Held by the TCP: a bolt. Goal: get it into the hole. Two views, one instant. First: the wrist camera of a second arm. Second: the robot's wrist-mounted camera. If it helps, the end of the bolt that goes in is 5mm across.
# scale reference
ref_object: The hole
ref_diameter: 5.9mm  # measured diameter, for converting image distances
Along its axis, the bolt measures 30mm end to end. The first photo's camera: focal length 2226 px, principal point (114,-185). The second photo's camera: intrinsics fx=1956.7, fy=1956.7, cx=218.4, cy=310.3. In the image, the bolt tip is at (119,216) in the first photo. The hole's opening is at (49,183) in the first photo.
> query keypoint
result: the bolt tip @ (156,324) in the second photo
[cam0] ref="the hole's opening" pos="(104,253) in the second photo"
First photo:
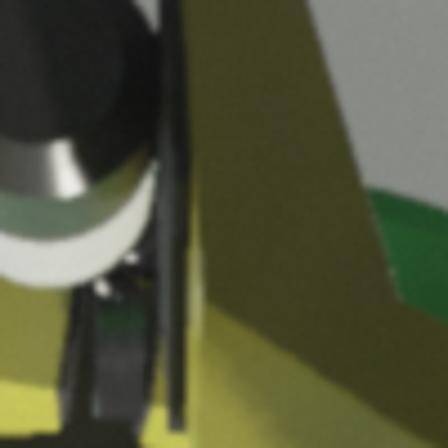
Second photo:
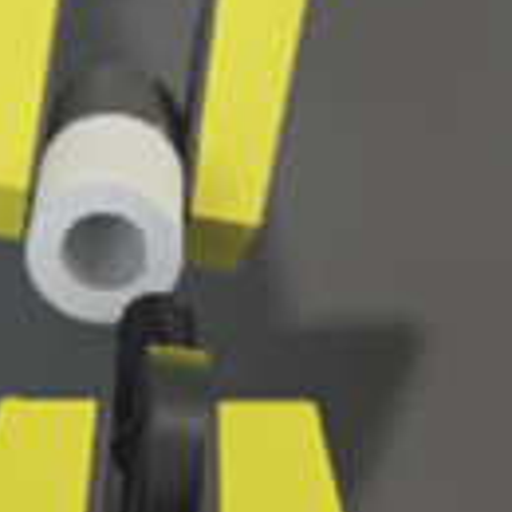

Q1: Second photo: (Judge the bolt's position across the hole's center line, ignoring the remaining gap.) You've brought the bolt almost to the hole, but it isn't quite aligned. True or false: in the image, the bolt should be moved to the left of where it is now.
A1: True
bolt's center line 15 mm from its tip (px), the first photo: (118,262)
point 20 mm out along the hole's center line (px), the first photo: (55,251)
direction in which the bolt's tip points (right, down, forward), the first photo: [0.00, -0.36, -0.93]
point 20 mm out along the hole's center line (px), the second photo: (90,404)
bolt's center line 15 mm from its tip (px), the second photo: (154,449)
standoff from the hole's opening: 9 mm
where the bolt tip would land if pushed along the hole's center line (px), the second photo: (158,261)
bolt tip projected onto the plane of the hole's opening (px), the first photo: (122,183)
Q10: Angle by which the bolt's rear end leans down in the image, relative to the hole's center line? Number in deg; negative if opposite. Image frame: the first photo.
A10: 0
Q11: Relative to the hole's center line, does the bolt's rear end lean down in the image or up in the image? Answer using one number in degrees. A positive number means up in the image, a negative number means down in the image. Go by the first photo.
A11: 0
